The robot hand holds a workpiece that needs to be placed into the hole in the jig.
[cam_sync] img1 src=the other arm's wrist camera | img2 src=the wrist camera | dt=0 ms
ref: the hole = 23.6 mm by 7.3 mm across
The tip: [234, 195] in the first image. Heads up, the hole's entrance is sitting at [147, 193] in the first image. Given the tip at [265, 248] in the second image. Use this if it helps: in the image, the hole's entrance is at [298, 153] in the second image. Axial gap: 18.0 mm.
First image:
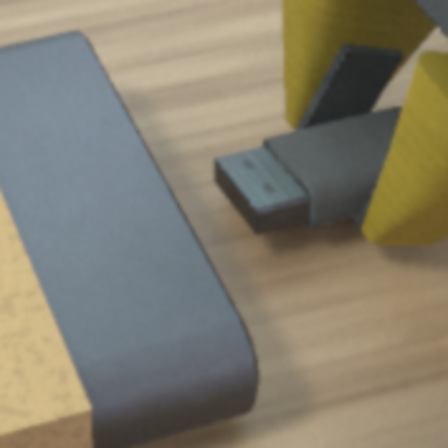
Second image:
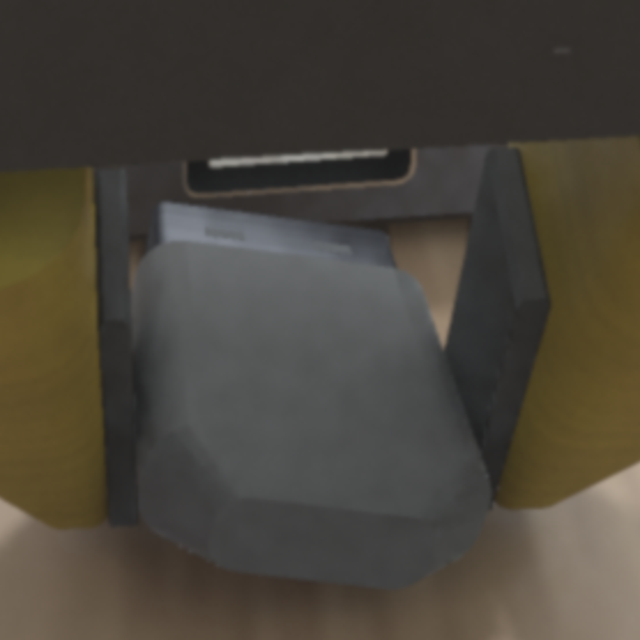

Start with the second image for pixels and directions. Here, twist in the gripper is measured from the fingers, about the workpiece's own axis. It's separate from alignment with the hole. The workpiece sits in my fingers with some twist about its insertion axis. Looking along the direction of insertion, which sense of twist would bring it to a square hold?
Counterclockwise
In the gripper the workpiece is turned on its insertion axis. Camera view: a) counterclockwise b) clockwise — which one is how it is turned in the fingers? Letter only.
b
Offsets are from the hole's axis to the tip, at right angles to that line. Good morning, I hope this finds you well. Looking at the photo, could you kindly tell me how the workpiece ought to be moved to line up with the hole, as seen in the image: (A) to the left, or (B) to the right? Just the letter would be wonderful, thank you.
B
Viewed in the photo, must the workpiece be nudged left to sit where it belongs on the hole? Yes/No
No
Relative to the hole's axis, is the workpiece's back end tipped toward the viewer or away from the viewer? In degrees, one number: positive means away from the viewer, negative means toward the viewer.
0
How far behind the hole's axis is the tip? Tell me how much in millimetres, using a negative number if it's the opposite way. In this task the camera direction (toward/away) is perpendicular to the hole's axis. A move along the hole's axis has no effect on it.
1
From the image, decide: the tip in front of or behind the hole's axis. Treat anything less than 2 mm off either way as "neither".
neither
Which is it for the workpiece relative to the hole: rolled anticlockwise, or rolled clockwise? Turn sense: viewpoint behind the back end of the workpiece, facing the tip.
Clockwise
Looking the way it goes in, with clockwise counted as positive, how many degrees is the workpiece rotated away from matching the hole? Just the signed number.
+12
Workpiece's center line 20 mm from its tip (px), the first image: [319, 174]
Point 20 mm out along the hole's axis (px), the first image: [234, 171]
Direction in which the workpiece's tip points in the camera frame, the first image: [-0.95, 0.24, -0.19]
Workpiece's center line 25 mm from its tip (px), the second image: [289, 374]
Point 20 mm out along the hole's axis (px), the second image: [319, 234]
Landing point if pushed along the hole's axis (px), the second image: [251, 175]
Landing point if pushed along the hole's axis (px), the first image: [155, 215]
